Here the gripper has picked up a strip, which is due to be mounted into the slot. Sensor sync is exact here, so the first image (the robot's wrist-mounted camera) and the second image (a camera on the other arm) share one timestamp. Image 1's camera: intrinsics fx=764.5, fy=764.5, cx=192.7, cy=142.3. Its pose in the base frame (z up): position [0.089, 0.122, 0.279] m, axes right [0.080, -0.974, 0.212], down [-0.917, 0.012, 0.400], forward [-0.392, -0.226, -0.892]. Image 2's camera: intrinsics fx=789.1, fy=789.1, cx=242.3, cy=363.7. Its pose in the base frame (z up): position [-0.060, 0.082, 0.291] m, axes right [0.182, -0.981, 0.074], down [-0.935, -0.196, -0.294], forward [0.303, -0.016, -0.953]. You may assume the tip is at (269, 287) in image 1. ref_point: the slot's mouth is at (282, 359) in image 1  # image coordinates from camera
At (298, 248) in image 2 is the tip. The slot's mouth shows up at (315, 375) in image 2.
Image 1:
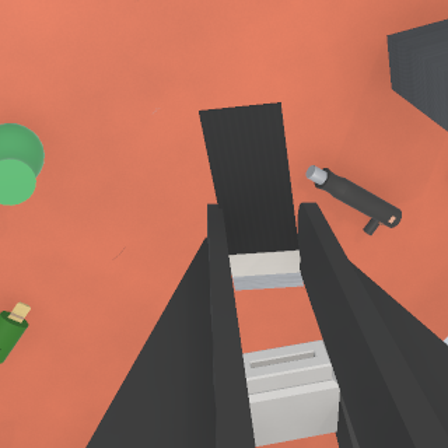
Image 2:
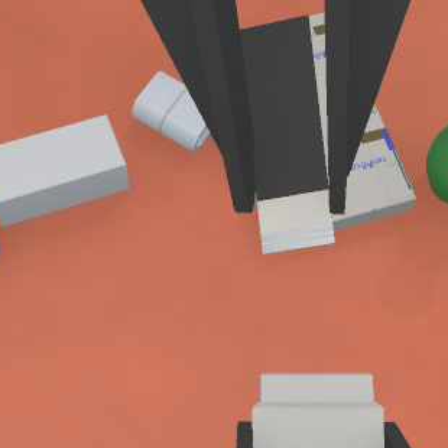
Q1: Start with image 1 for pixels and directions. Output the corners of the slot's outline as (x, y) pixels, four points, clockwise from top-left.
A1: (250, 362), (313, 351), (315, 355), (251, 367)
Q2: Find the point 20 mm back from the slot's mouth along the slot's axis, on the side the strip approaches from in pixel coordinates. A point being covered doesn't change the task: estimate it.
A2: (282, 295)
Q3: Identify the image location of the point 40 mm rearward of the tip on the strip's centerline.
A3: (242, 125)
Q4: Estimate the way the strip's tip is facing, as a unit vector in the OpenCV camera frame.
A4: [0.17, 0.78, 0.60]
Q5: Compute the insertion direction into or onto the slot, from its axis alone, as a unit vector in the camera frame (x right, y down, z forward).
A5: [0.07, 0.80, 0.59]
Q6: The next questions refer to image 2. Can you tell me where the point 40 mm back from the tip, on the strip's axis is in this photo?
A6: (275, 41)
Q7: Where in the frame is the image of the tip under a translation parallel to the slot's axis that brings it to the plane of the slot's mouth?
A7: (299, 375)
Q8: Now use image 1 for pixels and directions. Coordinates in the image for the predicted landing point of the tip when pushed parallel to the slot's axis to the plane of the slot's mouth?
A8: (270, 362)
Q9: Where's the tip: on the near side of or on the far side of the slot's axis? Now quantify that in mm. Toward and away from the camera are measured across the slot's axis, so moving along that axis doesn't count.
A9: near side, 0.9 mm
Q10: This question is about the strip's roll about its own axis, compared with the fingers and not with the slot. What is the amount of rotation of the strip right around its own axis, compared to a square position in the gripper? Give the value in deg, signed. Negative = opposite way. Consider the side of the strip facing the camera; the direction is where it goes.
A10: -5
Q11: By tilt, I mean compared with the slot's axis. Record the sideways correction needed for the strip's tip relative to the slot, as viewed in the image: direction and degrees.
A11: Left, 6°
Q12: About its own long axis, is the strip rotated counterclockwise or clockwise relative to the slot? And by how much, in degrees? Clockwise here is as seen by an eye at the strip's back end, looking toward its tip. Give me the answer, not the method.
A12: clockwise, 13°
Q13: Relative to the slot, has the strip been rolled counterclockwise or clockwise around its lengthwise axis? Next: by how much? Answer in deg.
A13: clockwise, 13°
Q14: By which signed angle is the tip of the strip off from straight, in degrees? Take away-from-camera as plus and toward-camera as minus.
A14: +2°
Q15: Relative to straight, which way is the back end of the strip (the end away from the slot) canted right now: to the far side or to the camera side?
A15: Camera side
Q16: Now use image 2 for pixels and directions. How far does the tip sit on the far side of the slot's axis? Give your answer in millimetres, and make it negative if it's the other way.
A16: -0.5
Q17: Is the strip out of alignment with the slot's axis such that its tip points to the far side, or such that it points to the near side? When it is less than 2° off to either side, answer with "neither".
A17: neither
